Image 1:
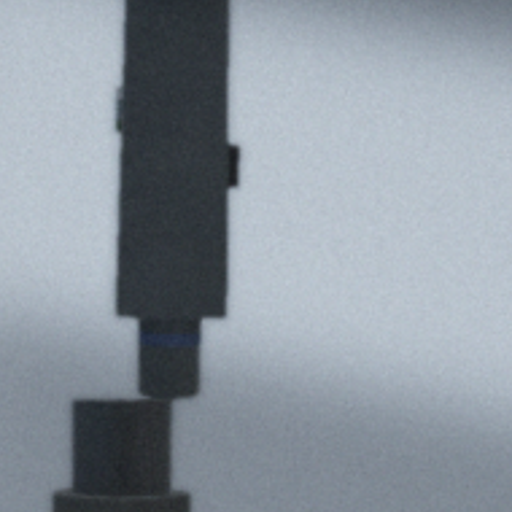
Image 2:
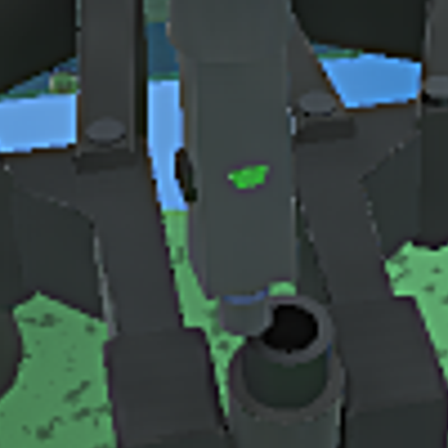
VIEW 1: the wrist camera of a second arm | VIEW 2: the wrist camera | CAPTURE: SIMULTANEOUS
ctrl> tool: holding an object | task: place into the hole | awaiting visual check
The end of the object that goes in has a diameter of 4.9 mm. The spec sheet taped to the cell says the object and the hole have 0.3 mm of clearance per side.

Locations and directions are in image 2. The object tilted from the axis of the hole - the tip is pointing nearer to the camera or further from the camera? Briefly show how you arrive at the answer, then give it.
If it were straight, the object would be seen about 37° from end-on
It's seen about 46° from end-on
Its rear end leans 46 - 37 = 9° further from the camera, so its tip points nearer to the camera
So: nearer
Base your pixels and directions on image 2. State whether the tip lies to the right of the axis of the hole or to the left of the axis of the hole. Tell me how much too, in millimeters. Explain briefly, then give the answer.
Tip at (245, 319), hole at (288, 328)
Gap along the axis ≈ 0.5 mm
Pushed straight in, it lands at (245, 322)
Its miss has a component of 43.4 px to the left
Scale that way ≈ 11.26 px/mm
Offset = 43.4 / 11.26 = 3.9 mm
So: 3.9 mm left
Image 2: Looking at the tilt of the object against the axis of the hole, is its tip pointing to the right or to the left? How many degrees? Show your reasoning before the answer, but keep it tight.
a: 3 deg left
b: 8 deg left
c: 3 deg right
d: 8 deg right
Tip at (245, 319)
30 mm back along its center line: (230, 33)
If it were straight, that would be at (249, 72)
The difference has a component of 21.1 px to the left
At about 13.29 px/mm, that's 21.1 / 13.29 = 1.6 mm
Its rear end leans asin(1.6 / 30) = 3° that way, so its tip points to the right
So: c
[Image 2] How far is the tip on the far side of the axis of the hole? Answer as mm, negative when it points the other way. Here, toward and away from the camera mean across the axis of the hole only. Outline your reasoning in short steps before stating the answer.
Image 2: tip at (245, 319), hole at (288, 328)
Image 1: tip at (168, 393), hole at (122, 399)
Let g be the gap along the axis, d the offset away from image 2's camera, and s the offset to the right in image 2
s ≈ -3.9 mm
In image 2 it looks 0.6 mm out along the axis: 0.6 g + 0.8 d + 0.02 s = 0.6
In image 1 it looks 0.5 mm out along the axis: 1.0 g - 0.03 d + 0.01 s = 0.5
Solving: g = 0.6 mm, d = 0.4 mm
So: 0.4
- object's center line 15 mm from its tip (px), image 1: (172, 196)
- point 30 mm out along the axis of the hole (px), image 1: (126, 7)
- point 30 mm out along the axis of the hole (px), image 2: (301, 83)
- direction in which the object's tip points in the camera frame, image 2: [0.05, 0.84, 0.54]
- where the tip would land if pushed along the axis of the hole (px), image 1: (168, 400)
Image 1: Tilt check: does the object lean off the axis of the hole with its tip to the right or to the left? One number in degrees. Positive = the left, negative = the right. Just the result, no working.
0
